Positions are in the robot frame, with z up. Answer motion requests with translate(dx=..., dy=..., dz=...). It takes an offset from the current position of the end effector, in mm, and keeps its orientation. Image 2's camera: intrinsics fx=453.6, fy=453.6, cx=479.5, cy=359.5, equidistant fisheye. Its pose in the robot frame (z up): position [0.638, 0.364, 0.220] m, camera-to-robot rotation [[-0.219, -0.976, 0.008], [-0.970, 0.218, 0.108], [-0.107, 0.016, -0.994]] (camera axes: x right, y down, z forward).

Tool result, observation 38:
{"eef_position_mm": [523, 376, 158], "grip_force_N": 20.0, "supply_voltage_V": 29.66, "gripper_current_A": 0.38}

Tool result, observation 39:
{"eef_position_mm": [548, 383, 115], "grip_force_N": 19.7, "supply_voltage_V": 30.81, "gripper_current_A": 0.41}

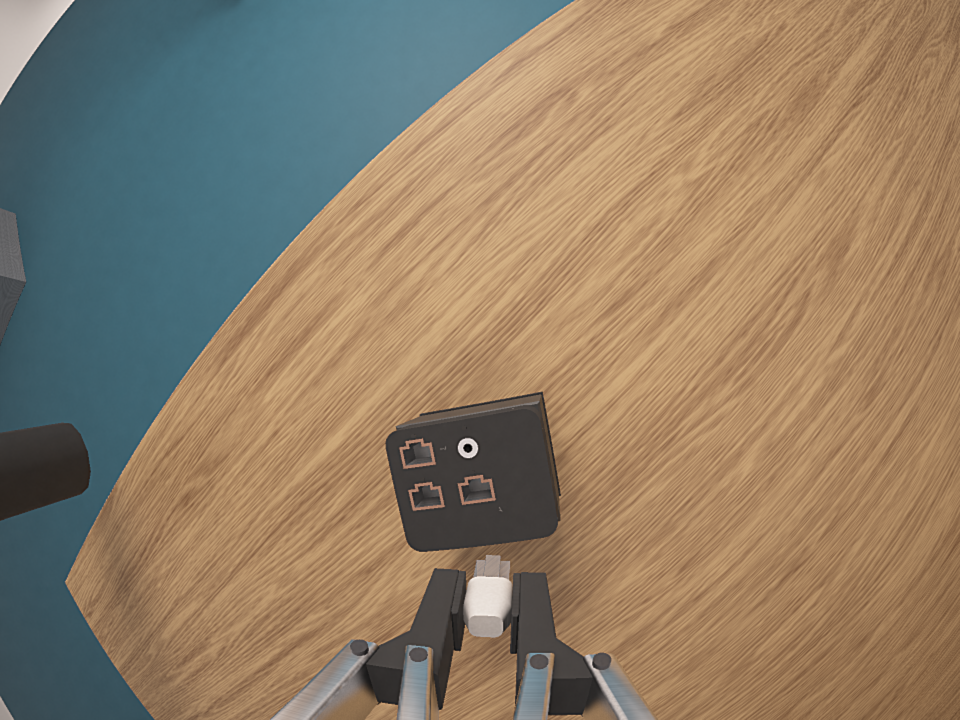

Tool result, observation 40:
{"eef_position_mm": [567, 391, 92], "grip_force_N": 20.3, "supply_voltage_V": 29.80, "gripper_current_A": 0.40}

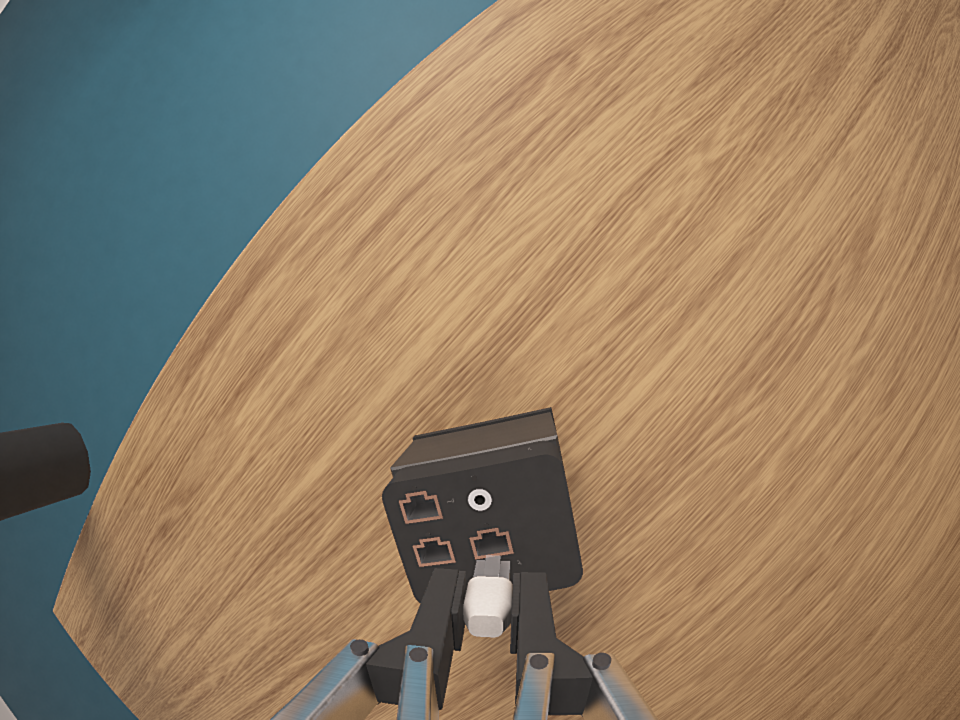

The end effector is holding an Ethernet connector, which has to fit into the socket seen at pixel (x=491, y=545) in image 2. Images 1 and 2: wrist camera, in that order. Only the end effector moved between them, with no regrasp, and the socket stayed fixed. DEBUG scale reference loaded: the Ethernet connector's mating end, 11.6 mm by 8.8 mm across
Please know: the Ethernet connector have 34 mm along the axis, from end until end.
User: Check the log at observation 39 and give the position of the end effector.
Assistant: [548, 383, 115]
